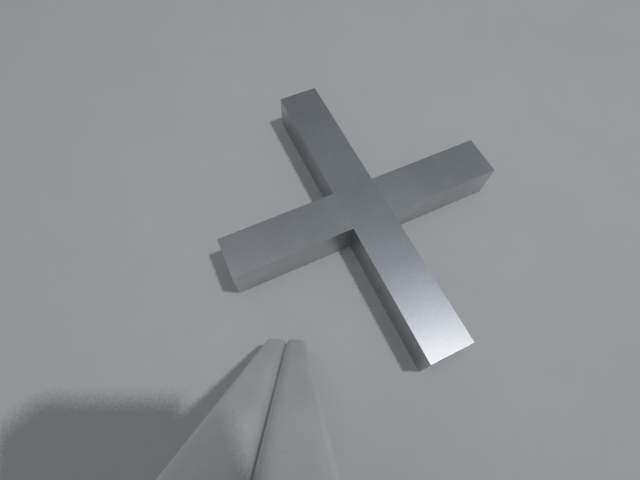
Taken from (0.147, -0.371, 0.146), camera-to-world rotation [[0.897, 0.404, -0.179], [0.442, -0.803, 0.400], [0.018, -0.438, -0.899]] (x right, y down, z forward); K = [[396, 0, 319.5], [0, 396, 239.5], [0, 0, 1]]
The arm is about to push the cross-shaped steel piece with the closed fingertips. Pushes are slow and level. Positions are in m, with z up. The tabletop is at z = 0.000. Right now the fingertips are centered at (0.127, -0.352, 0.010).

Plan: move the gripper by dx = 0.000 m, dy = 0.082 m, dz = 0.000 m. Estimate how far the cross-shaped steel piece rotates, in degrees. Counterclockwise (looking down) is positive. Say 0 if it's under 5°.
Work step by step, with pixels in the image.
The push goes from (286, 347) to (379, 170).
In the image, it goes mostly up.
The center of mass is at (360, 213).
The push's line passes through the center of mass.
Pushing up, through the center of mass, slides it with almost no turn.
Answer: 0
